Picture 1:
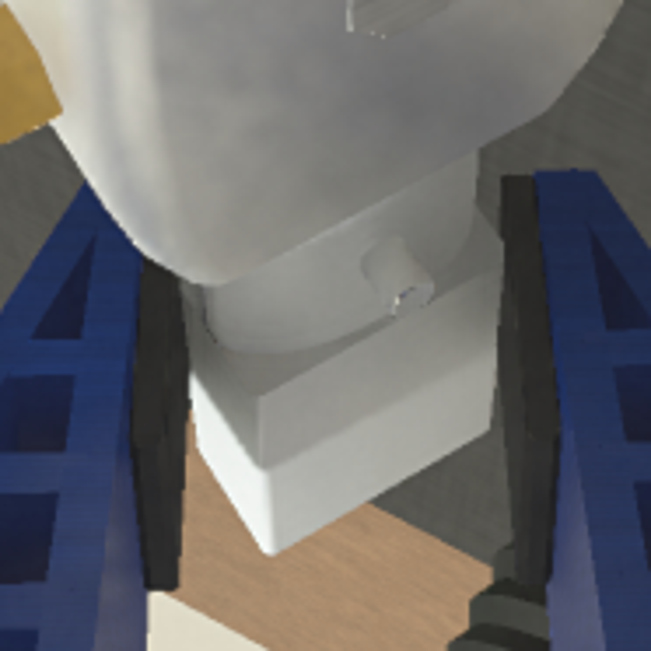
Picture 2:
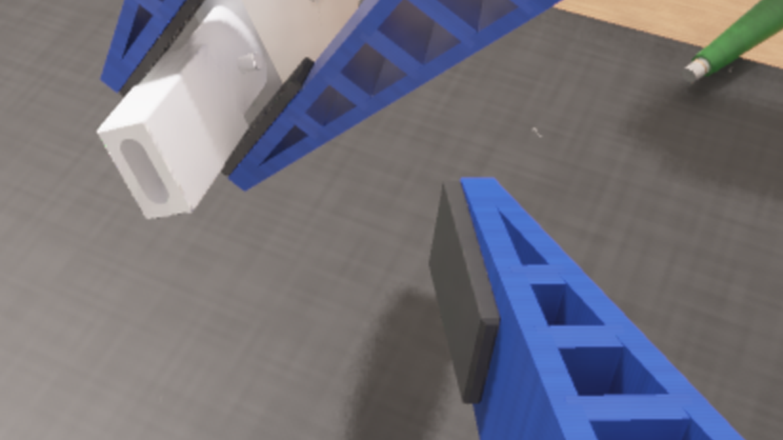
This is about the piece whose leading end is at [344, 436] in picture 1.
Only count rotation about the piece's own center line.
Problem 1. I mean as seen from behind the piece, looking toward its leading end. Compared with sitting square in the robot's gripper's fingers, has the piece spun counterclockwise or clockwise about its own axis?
Counterclockwise

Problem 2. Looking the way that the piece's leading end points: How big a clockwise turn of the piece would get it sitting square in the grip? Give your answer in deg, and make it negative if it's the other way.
31

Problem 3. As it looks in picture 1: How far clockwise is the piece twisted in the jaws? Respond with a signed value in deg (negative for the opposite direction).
-31

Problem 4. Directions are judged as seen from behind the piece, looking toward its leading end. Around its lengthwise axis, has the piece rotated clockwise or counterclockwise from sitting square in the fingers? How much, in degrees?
Counterclockwise, 31 degrees
